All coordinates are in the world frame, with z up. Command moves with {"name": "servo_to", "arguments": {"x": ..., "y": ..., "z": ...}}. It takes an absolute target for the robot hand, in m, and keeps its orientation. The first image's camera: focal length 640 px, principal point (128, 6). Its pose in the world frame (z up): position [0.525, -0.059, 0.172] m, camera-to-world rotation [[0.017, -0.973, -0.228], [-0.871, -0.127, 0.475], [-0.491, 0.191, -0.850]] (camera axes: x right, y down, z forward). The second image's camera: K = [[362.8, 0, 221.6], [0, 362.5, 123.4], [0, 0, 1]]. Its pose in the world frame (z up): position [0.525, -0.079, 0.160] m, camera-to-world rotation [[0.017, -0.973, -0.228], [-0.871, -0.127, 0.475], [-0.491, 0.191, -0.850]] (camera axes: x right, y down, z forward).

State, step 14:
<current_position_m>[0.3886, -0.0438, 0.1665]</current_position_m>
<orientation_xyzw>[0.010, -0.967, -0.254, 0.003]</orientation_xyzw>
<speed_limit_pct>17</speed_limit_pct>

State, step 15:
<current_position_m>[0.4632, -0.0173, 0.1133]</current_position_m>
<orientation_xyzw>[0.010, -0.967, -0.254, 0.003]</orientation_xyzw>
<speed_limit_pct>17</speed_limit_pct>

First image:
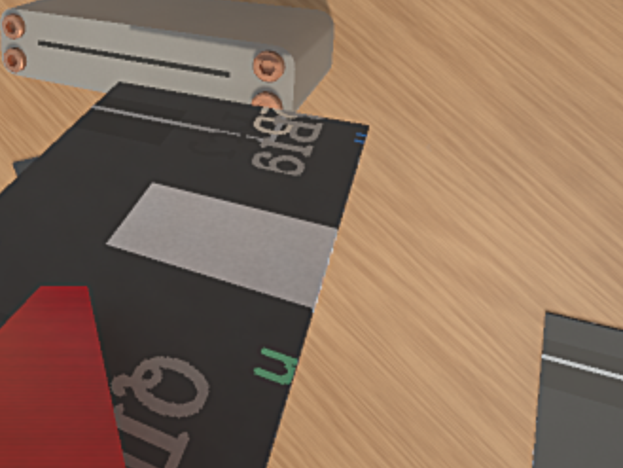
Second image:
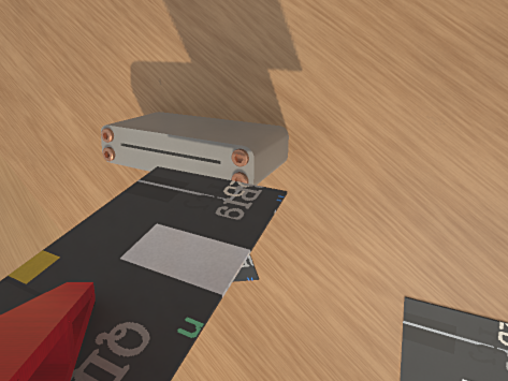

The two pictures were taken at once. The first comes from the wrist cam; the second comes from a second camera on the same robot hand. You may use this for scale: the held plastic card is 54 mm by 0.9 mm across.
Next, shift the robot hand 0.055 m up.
{"name": "servo_to", "arguments": {"x": 0.4632, "y": -0.0173, "z": 0.1683}}
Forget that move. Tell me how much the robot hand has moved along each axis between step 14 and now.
[0.0746, 0.0265, -0.0532]
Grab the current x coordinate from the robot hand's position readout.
0.4632 m
